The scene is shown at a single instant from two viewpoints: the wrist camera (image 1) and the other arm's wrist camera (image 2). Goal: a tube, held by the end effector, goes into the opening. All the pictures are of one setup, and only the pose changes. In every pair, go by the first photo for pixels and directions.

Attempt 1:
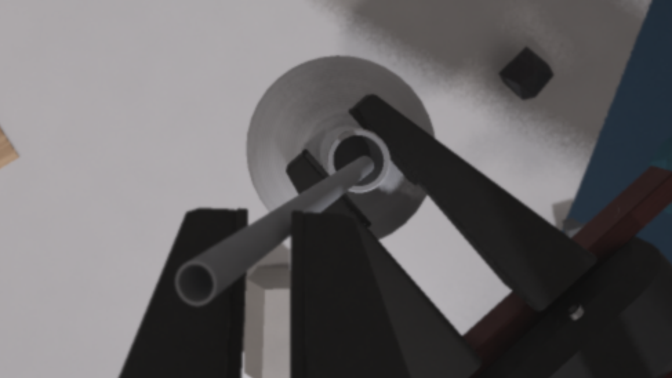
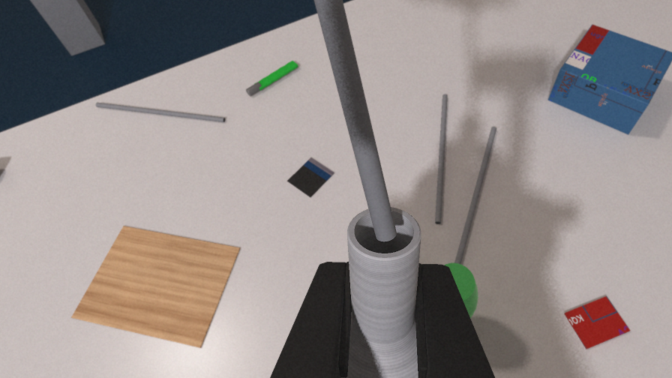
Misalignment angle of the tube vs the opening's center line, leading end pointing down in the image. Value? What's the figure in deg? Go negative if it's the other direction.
-2
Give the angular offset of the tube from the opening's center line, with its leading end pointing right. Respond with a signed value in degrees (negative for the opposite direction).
14
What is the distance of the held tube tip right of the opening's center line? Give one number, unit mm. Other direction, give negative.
1.6
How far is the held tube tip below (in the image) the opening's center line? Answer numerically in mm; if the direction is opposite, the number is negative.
1.1
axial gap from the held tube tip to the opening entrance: 0.7 mm

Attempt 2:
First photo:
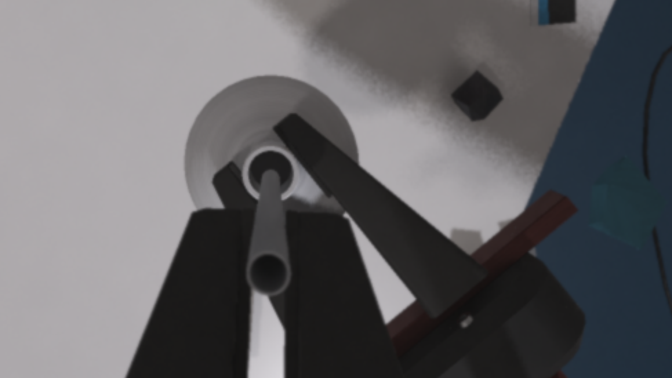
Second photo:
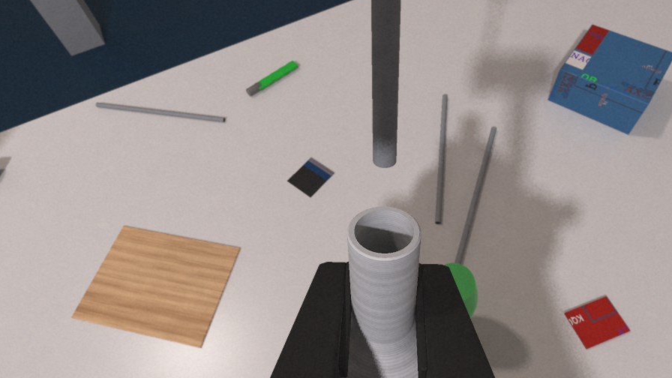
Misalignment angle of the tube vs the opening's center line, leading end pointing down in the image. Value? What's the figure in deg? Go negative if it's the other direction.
0
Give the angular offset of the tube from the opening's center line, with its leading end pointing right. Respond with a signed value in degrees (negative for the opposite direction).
0
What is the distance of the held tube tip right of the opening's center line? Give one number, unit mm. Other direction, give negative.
0.0
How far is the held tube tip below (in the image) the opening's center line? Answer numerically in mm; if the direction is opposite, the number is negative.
0.0
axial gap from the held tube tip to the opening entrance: 19.0 mm

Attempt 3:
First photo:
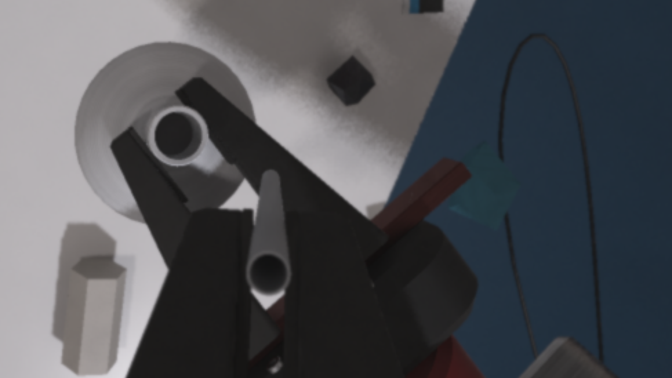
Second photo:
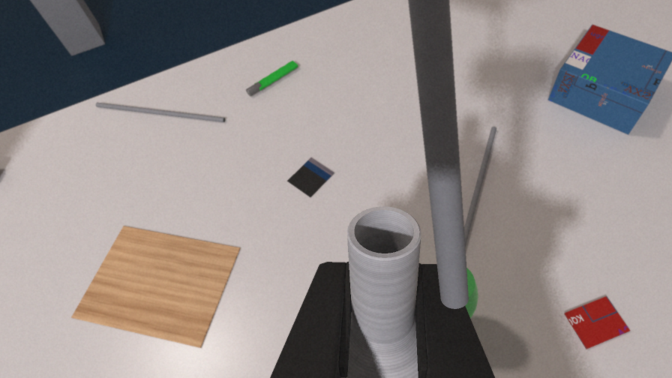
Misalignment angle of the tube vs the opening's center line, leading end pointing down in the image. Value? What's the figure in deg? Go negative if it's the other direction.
0
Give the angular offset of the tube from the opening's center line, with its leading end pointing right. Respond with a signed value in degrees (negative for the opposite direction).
10
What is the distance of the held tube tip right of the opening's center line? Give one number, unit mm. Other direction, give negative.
23.3
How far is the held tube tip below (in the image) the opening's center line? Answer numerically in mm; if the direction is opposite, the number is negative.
10.9
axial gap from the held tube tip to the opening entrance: 8.5 mm
